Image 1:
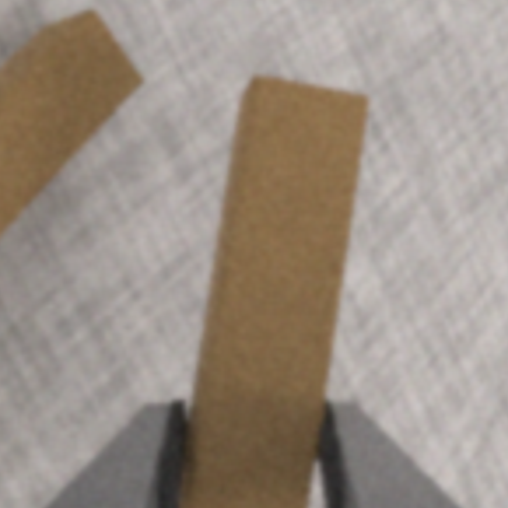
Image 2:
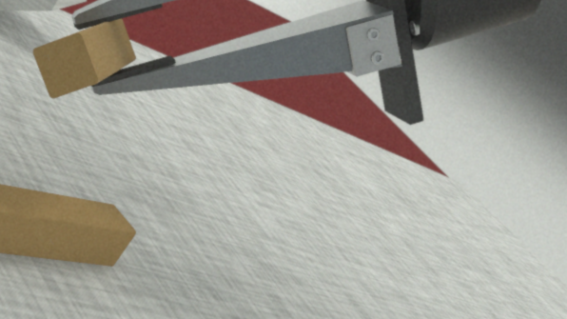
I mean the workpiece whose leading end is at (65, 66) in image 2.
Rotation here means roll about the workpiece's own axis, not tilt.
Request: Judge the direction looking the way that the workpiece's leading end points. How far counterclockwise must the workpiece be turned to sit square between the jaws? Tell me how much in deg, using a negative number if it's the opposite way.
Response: 8
